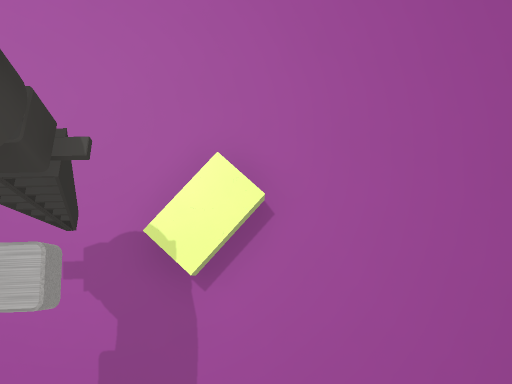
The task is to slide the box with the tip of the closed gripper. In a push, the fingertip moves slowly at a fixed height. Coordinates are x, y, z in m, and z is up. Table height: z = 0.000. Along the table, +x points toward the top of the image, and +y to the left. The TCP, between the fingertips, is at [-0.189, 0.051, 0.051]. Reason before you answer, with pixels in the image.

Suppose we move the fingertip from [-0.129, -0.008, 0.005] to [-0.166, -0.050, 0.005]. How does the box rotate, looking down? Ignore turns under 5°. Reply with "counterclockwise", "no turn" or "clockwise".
Center of mass: [206, 214]
Path: [162, 160] to [207, 201]
Looking along the push, its line passes 0.010 m left of the center of mass.
Pushing on the left turns it clockwise.
Answer: clockwise
